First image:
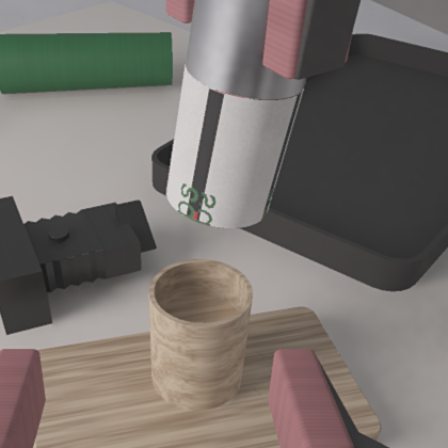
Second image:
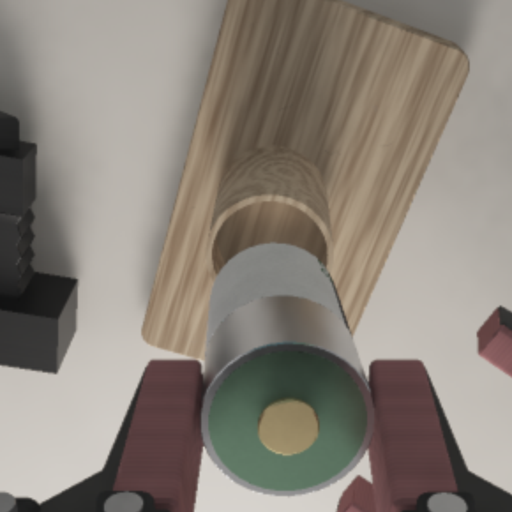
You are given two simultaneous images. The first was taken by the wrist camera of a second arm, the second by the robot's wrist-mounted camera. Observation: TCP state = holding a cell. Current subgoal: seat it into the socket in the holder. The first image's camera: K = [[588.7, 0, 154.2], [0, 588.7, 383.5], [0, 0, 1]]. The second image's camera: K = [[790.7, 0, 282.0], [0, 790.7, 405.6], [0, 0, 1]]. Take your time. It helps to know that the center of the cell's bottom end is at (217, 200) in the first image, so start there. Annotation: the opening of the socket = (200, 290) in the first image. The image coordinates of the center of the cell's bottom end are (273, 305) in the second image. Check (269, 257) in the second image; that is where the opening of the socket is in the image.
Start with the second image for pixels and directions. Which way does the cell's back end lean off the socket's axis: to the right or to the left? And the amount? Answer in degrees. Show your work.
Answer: Tip at (273, 305)
50 mm back along its center line: (288, 424)
If it were straight, that would be at (269, 460)
The difference has a component of 17.1 px to the right
At about 6.72 px/mm, that's 17.1 / 6.72 = 2.5 mm
Its back end leans asin(2.5 / 50) = 3° that way, so its tip points to the left
Final answer: 3° right
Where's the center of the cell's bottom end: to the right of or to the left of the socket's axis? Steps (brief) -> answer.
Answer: Tip at (273, 305), socket at (269, 257)
Gap along the axis ≈ 29.3 mm
Pushed straight in, it lands at (275, 246)
Its miss has a component of 5.3 px to the right
Scale that way ≈ 4.27 px/mm
Offset = 5.3 / 4.27 = 1.2 mm
Final answer: Right
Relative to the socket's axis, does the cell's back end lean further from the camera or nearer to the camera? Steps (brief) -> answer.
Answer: If it were straight, the cell would be seen about 28° from end-on
It's seen about 20° from end-on
Its back end leans 28 - 20 = 8° nearer to the camera, so its tip points further from the camera
Final answer: Nearer
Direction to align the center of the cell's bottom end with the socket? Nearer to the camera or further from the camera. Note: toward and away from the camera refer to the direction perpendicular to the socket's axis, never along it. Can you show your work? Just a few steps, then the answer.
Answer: The second image: tip at (273, 305), socket at (269, 257)
The first image: tip at (217, 200), socket at (200, 290)
Let g be the gap along the axis, d the offset away from the second image's camera, and s the offset to the right in the second image
s ≈ 1.2 mm
In the second image it looks 9.5 mm out along the axis: 0.41 g + 0.91 d - 0.01 s = 9.5
In the first image it looks 22.8 mm out along the axis: 0.77 g - 0.35 d - 0.54 s = 22.8
Solving: g = 29.2 mm, d = -2.7 mm
Final answer: Further
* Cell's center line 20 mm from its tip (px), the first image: (234, 121)
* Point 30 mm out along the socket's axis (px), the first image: (205, 198)
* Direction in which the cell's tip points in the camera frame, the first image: [-0.12, 0.67, 0.74]
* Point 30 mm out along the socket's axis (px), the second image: (267, 318)
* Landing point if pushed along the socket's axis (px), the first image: (211, 290)
